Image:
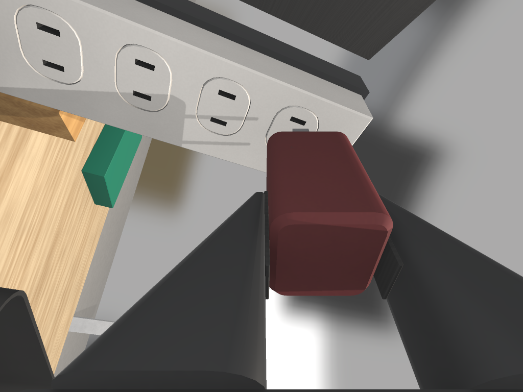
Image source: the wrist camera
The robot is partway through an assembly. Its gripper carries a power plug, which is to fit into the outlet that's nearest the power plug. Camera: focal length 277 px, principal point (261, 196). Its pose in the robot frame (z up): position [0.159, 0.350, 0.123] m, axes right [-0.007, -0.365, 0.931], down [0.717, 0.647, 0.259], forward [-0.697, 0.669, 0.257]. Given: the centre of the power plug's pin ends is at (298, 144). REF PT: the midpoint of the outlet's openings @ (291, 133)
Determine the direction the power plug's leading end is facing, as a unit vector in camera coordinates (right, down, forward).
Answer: [0.00, -0.62, 0.79]
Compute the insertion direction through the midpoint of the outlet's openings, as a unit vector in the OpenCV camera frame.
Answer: [0.01, -0.72, 0.70]
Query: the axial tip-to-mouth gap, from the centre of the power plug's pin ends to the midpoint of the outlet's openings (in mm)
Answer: 10 mm
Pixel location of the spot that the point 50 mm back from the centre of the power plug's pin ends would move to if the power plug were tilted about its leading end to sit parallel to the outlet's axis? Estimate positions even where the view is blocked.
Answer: (314, 247)
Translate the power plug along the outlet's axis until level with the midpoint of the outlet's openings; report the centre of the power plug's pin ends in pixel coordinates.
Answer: (296, 131)
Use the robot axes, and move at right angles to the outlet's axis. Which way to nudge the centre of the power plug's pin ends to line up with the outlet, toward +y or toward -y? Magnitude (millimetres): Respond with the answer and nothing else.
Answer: +y, 2 mm
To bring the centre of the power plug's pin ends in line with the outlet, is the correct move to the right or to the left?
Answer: Left
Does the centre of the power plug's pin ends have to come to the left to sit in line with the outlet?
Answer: Yes
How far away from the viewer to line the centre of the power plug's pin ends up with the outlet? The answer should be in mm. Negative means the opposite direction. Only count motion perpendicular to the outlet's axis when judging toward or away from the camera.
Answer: 0
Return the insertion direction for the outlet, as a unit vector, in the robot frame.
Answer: [-1.00, 0.00, 0.00]
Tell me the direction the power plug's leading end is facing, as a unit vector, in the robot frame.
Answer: [-0.99, 0.13, 0.04]
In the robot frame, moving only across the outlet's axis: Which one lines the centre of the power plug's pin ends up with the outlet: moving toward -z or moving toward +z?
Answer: -z
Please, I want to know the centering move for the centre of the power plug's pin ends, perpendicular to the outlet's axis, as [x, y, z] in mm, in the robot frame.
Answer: [0.0, 1.7, -1.8]
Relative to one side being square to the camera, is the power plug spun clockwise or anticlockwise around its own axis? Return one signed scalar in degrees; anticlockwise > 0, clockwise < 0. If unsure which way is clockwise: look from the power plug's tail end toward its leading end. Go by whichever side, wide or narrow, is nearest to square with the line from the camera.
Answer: -16
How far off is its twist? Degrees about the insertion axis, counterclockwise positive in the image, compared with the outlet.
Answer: +21
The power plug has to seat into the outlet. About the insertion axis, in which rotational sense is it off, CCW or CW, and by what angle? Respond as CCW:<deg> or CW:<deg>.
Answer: CCW:21
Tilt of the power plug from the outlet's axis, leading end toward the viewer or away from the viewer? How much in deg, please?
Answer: Away, 7°
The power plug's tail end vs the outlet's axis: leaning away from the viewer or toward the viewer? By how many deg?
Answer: Toward, 7°
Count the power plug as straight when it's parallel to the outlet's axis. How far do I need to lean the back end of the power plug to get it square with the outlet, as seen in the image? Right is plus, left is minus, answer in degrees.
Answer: -2°
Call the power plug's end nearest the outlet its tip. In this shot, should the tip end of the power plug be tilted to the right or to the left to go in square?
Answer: It should be tilted to the right.
